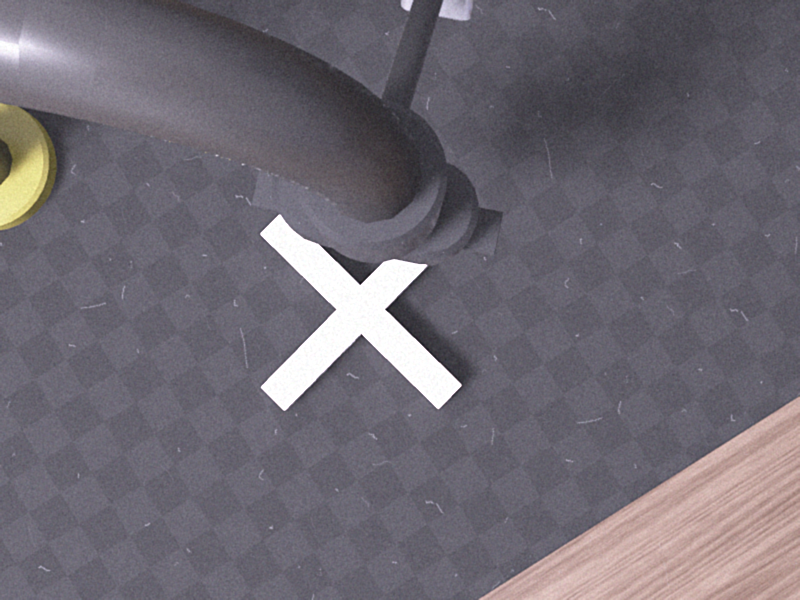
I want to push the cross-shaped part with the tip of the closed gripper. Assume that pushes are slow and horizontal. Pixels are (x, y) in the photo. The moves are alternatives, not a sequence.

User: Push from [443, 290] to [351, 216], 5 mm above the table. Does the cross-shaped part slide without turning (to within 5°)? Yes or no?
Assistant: No

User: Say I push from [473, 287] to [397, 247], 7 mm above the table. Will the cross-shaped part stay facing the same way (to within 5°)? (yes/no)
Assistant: no

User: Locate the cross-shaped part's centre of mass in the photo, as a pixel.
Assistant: [361, 309]

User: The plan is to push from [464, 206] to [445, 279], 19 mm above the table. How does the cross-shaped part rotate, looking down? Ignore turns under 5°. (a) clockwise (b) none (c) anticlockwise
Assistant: a

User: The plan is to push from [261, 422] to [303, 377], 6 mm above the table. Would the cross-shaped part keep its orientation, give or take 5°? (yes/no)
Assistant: yes

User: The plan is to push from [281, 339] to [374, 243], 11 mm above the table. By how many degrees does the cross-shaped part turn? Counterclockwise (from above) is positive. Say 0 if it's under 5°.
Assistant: -34
